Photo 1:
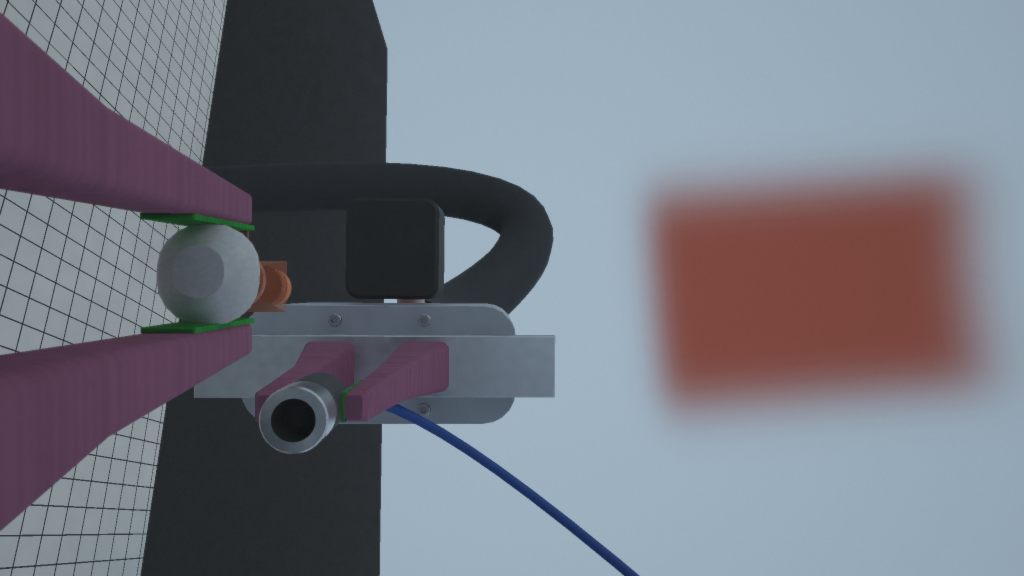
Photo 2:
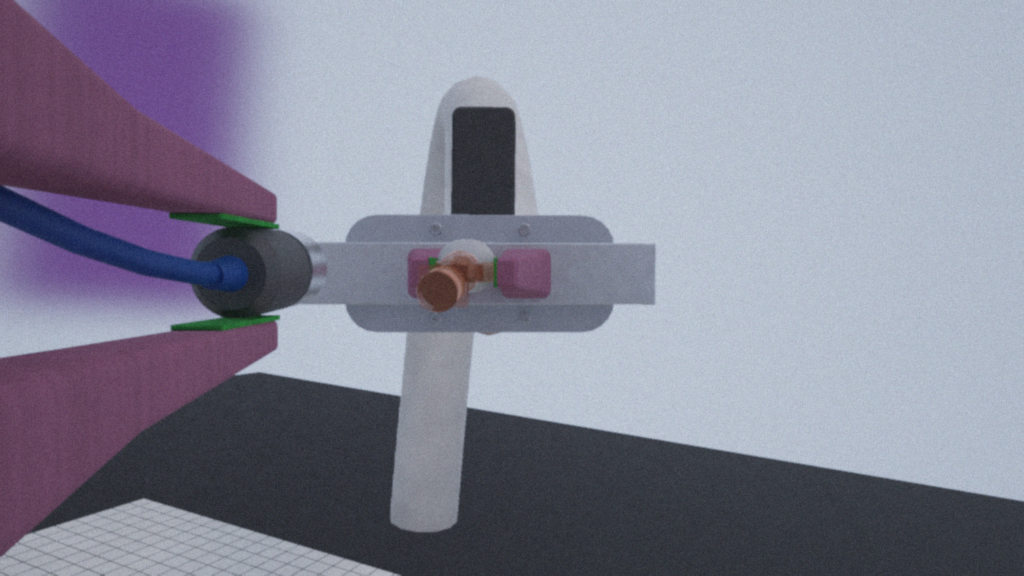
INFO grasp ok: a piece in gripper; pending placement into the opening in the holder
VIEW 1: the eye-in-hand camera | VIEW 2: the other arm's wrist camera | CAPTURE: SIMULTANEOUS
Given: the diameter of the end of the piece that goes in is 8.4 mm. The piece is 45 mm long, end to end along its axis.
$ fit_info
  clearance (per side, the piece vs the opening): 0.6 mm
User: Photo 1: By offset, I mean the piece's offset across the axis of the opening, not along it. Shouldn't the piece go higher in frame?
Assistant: No
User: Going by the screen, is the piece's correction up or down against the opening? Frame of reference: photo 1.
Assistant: The correction is down on the screen.
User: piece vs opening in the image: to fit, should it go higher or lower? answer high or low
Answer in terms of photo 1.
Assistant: low
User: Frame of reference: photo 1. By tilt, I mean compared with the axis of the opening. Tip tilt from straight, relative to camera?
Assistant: 6.2° away from the camera.
